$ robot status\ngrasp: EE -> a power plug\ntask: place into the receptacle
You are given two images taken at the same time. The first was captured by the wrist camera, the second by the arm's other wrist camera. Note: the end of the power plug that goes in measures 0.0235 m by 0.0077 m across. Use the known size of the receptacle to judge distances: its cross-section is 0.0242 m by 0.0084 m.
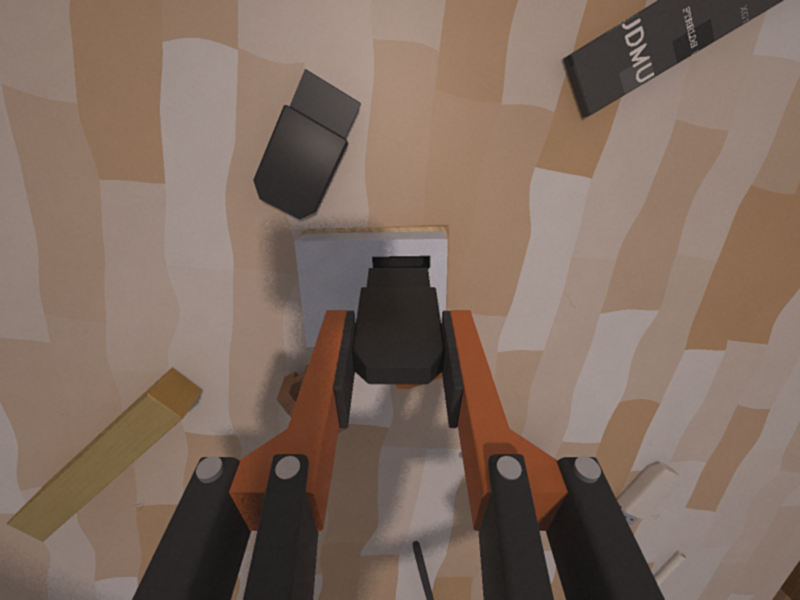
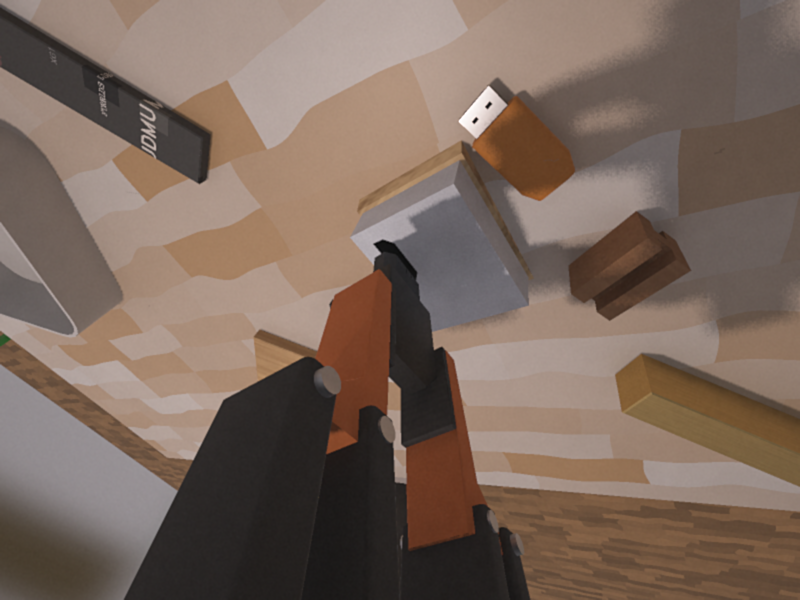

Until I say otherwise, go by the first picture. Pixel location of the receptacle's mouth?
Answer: (401, 265)
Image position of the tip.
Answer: (398, 276)
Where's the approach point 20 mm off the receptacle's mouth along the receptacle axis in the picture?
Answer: (401, 280)
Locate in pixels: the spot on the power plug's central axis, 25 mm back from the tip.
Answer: (398, 315)
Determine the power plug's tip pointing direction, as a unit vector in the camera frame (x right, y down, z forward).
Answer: [0.00, -0.59, 0.81]
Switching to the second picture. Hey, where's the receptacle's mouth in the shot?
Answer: (398, 261)
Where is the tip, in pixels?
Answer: (399, 274)
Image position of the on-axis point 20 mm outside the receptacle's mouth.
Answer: (386, 294)
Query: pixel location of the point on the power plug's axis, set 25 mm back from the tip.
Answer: (399, 313)
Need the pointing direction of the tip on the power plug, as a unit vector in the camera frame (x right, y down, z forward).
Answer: [0.00, -0.59, 0.81]
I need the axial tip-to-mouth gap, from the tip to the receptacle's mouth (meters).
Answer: 0.0077
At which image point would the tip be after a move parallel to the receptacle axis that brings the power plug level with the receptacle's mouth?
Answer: (403, 261)
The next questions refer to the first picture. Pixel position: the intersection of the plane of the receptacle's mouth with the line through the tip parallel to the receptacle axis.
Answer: (398, 270)
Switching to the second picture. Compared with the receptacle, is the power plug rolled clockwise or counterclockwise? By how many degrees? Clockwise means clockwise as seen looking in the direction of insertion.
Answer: 1.2 deg clockwise
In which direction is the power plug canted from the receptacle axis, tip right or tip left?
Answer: Left
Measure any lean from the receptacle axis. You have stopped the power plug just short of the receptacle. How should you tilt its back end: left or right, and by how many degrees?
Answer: Left, 10.0°
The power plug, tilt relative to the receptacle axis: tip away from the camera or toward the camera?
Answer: Away
